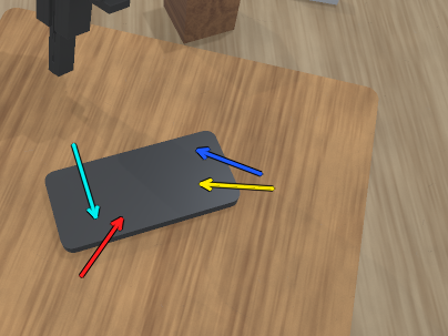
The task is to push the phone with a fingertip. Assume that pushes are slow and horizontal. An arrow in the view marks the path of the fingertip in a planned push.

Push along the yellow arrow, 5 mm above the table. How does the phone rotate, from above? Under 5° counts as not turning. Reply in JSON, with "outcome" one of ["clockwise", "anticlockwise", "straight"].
{"outcome": "straight"}
